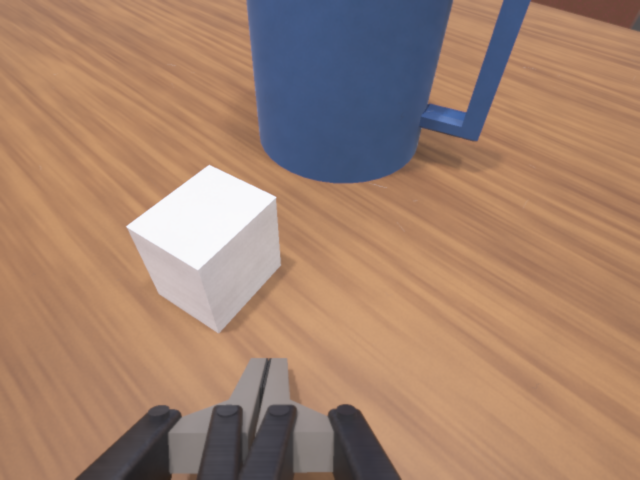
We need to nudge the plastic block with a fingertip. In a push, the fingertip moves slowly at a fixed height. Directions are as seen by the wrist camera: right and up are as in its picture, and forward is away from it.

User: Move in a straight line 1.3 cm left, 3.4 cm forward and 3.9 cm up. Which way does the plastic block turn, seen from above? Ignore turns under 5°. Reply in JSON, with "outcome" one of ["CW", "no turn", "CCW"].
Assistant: {"outcome": "CCW"}
